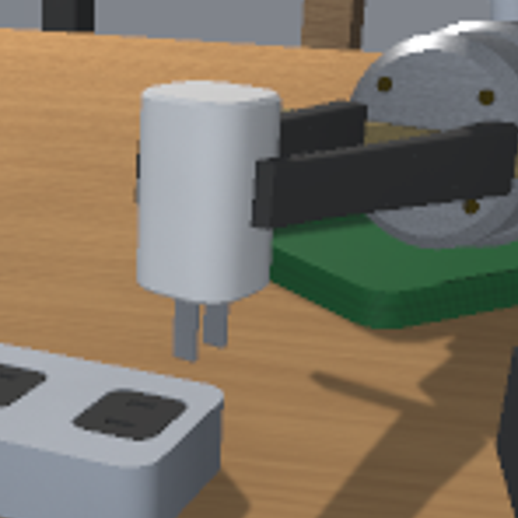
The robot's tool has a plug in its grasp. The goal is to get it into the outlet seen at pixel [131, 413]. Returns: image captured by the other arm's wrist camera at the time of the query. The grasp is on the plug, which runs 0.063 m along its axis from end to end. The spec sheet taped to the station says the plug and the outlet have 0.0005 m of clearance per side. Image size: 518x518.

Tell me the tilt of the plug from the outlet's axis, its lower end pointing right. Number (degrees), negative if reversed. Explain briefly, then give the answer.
Lower end at (199, 352)
50 mm back along its center line: (209, 150)
If it were straight, that would be at (208, 150)
The difference has a component of 1.0 px right
At about 4.32 px/mm, that's 1.0 / 4.32 = 0.2 mm
Its back end leans asin(0.2 / 50) = 0° that way
Final answer: 0
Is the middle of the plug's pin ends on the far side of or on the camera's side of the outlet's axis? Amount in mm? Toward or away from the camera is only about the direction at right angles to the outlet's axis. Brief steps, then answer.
Lower end at (199, 352), outlet at (131, 413)
Gap along the axis ≈ 14.1 mm
Pushed straight in, it lands at (197, 404)
Its miss has a component of 10.8 px away from the camera
Scale that way ≈ 1.62 px/mm
Offset = 10.8 / 1.62 = 6.7 mm
Final answer: 6.7 mm to the far side
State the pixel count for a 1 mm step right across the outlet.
4.1
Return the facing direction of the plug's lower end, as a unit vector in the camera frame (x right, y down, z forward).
[-0.05, 0.92, 0.39]
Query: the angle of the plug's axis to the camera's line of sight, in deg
69
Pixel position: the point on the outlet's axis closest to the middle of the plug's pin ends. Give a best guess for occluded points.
(132, 360)
